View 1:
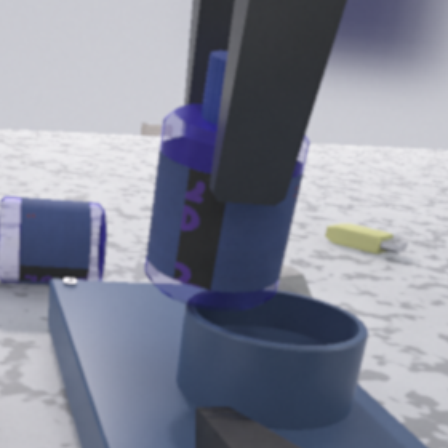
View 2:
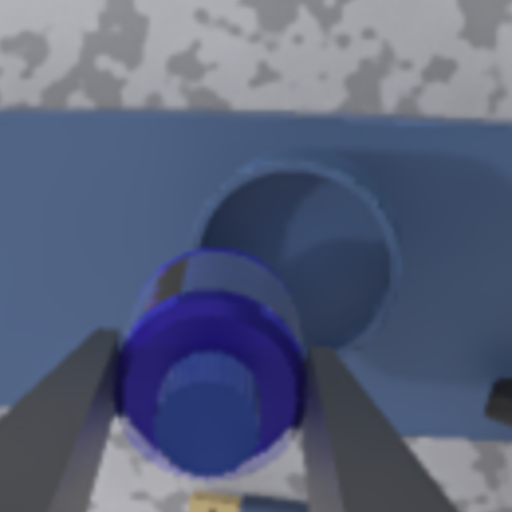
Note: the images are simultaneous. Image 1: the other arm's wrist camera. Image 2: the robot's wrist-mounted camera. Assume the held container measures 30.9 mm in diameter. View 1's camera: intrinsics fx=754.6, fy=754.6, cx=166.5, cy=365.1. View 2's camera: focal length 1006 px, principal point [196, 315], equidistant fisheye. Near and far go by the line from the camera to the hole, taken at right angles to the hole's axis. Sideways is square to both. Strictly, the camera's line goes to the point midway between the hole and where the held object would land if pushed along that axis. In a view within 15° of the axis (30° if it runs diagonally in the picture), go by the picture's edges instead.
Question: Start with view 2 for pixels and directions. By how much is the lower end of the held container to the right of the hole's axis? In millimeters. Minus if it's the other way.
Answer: -8.1
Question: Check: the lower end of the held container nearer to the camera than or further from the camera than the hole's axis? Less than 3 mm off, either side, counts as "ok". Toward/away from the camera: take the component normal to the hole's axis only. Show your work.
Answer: View 2: leading end at [215, 324], hole at [293, 266]
View 1: leading end at [209, 284], hole at [276, 314]
Let g be the gap along the axis, d the offset away from view 2's camera, and s the offset to the right in view 2
s ≈ -8.1 mm
In view 2 it looks 15.6 mm out along the axis: 0.26 g + 0.96 d + 0.08 s = 15.6
In view 1 it looks 4.5 mm out along the axis: 0.95 g - 0.3 s = 4.5
Solving: g = 2.2 mm, d = 16.3 mm
=> Further
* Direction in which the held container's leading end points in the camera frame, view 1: [-0.13, 0.85, 0.51]
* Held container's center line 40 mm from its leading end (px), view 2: [209, 405]
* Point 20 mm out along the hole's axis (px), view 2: [281, 295]
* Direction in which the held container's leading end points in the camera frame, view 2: [0.04, -0.30, 0.95]
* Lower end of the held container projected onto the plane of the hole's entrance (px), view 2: [217, 321]
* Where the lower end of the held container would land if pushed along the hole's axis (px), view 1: [208, 292]
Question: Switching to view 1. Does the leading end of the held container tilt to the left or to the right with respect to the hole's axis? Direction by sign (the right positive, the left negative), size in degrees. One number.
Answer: -2
